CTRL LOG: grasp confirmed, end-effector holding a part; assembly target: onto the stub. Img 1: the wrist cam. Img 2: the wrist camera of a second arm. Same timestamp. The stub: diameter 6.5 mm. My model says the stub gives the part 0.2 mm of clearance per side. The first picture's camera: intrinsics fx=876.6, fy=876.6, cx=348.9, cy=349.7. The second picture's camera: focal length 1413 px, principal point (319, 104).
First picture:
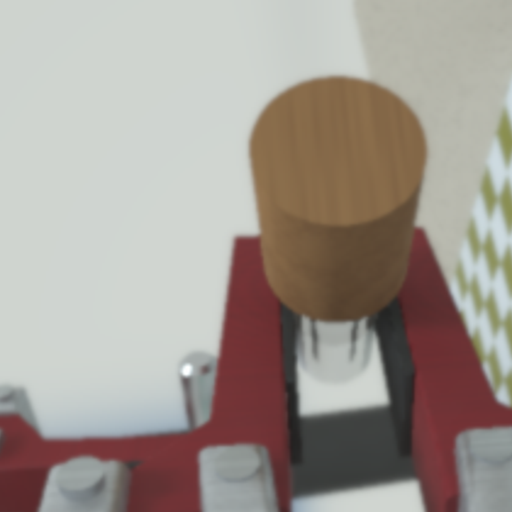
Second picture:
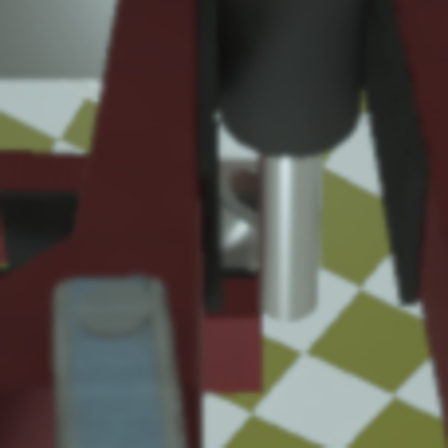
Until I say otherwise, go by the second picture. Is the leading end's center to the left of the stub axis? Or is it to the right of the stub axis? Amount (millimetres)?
3.9 mm left
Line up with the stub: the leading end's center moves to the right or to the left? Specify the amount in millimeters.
3.9 mm right
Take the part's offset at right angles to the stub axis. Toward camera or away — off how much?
22.4 mm away from the camera.
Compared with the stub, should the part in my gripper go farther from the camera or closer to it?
It should go closer to the camera.
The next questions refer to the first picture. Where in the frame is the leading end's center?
(333, 349)
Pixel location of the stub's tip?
(197, 358)
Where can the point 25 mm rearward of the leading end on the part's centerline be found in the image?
(335, 277)
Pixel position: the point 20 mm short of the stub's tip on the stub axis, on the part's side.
(182, 253)
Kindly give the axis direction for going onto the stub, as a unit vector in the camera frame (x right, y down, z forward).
[0.01, 0.80, 0.60]
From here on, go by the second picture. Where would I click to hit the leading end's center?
(254, 191)
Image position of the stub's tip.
(288, 306)
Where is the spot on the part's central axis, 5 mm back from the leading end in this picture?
(233, 217)
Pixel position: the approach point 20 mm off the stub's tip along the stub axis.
(286, 424)
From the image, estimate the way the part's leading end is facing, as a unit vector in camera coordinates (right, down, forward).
[0.53, -0.67, -0.51]
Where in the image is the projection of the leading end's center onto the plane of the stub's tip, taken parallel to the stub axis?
(253, 169)
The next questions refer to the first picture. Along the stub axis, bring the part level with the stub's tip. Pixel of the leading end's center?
(334, 366)
